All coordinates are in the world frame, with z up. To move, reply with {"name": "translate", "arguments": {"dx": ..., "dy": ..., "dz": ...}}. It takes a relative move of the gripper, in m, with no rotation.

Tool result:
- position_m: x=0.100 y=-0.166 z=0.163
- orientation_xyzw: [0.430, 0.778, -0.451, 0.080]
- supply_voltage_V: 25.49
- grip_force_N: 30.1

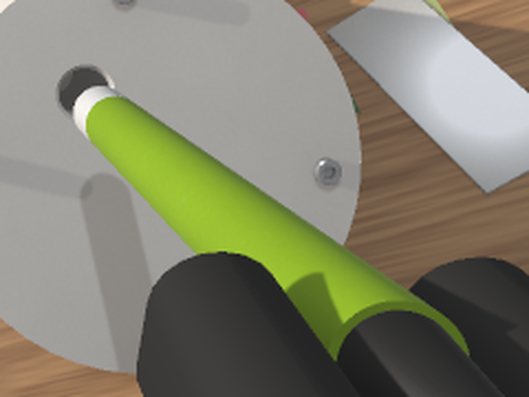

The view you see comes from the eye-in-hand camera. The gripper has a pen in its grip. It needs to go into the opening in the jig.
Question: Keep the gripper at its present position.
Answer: {"name": "translate", "arguments": {"dx": 0.000, "dy": 0.000, "dz": 0.000}}
